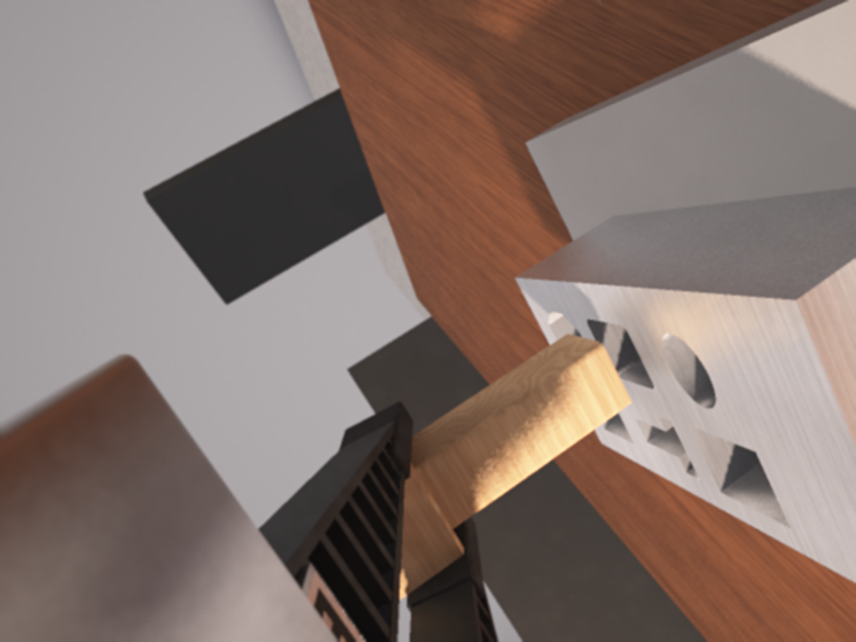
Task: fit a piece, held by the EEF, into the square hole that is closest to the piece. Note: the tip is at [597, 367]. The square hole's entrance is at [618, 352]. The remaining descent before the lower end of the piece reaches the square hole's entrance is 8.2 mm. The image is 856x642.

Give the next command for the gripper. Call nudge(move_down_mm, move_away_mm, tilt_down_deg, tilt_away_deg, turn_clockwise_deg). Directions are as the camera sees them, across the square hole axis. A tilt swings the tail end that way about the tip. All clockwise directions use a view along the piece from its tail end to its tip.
nudge(0.0, 0.0, 0, 0, 0)
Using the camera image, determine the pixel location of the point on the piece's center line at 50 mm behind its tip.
[459, 461]
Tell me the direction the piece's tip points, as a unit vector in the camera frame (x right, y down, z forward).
[0.83, -0.52, 0.17]
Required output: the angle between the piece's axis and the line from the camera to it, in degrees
69°
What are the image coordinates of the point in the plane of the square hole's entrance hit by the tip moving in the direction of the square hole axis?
[618, 352]
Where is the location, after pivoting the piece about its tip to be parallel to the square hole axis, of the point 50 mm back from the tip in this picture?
[459, 461]
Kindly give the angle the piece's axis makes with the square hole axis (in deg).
0°
